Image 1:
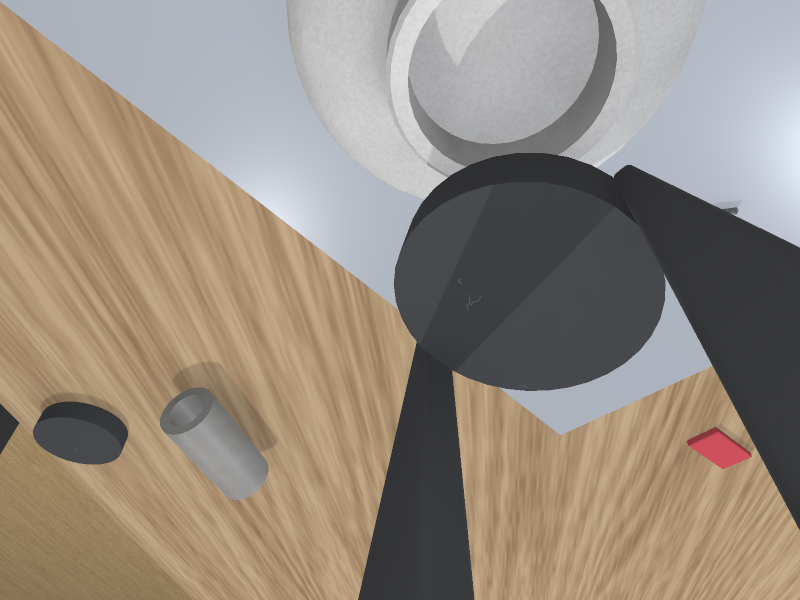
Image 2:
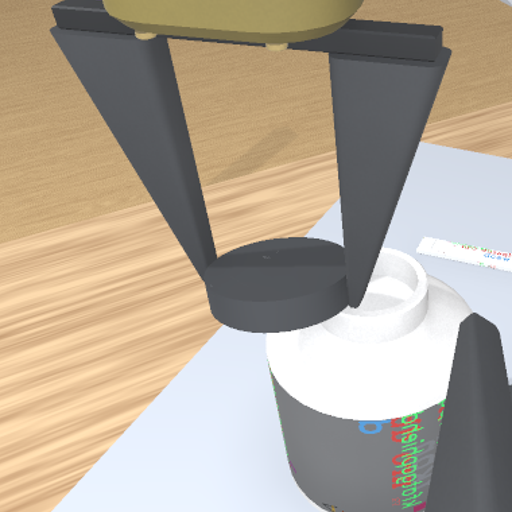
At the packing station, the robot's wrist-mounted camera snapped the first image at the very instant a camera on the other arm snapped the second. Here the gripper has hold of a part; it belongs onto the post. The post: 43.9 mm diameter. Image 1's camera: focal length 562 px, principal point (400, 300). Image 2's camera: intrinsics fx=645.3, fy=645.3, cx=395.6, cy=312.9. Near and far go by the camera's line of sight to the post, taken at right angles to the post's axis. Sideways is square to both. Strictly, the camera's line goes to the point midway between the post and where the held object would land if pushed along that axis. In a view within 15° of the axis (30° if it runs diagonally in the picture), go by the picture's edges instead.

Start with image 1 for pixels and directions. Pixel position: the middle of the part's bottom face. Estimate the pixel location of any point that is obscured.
(524, 266)

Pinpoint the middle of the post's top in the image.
(510, 80)

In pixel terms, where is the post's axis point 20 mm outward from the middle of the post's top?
(529, 132)

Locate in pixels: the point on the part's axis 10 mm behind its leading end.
(522, 296)

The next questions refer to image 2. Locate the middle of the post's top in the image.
(370, 279)

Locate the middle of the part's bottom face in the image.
(283, 296)

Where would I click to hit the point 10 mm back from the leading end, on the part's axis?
(279, 270)

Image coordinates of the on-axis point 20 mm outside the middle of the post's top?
(368, 235)

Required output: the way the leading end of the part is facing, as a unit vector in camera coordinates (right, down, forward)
[0.05, 0.87, 0.49]

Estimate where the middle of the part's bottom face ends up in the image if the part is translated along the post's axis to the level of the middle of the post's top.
(286, 314)

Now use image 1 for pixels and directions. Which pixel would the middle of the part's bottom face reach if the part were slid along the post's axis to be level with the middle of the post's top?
(518, 241)

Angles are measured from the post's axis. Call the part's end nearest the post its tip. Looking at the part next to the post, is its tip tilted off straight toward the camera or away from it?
Its tip is tilted off away from the camera.

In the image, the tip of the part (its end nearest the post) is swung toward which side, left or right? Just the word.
right

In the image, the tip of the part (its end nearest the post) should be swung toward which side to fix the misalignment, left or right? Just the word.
left

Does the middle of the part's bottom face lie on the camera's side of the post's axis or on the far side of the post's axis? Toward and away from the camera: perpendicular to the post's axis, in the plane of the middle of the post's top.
Far side
